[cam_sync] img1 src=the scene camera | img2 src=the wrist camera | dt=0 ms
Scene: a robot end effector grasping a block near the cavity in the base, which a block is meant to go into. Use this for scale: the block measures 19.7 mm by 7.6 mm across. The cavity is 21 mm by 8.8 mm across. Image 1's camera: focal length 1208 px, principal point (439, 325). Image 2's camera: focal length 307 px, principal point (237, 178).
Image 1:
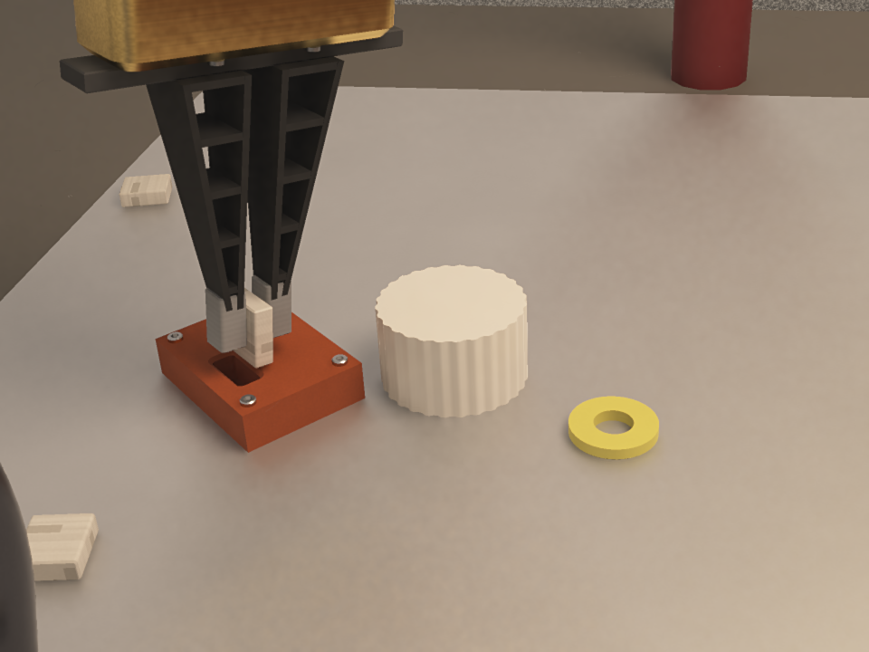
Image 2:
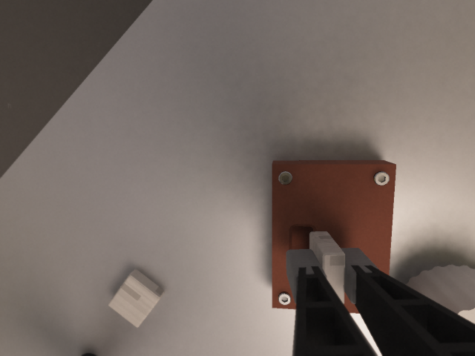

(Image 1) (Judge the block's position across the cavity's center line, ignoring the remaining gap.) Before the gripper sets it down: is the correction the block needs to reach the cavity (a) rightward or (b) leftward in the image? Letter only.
b

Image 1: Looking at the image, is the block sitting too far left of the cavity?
No

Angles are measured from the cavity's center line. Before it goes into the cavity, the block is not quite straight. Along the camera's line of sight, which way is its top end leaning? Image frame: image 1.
Away from the camera

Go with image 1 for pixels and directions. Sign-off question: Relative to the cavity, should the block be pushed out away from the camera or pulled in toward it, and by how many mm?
In toward the camera, 2.8 mm

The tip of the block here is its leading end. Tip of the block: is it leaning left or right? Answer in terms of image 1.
Left.

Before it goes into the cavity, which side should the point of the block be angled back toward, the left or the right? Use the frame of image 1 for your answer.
It should be angled back toward the right.
